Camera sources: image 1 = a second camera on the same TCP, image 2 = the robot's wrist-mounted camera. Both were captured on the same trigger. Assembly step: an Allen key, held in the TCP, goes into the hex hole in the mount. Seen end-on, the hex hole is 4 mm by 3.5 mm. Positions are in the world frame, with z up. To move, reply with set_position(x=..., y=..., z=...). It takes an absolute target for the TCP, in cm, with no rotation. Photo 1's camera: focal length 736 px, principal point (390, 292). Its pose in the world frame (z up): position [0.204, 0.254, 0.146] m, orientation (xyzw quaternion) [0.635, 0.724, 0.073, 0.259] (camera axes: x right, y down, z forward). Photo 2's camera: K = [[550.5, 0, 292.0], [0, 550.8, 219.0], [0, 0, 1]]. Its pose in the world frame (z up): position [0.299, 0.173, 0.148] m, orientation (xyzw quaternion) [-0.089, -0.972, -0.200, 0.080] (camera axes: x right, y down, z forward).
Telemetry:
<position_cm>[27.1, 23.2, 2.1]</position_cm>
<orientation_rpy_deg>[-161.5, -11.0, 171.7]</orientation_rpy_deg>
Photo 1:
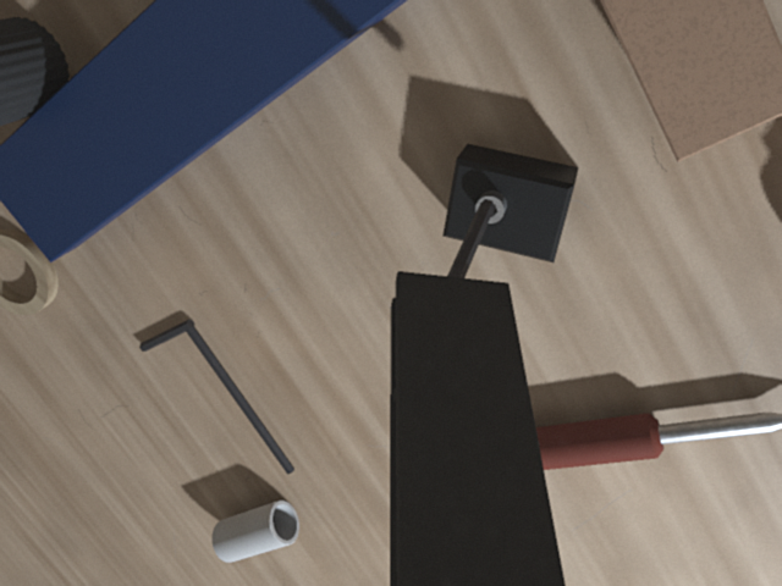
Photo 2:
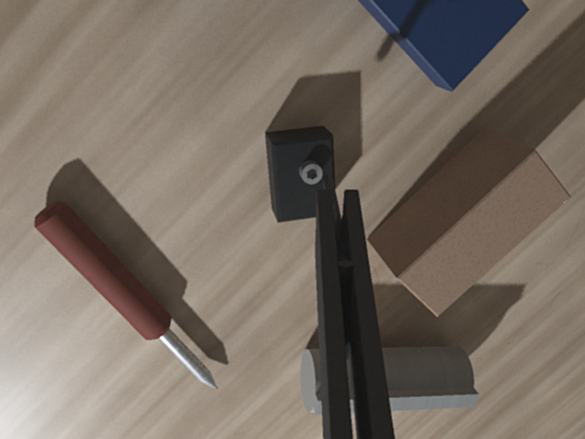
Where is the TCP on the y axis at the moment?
23.2
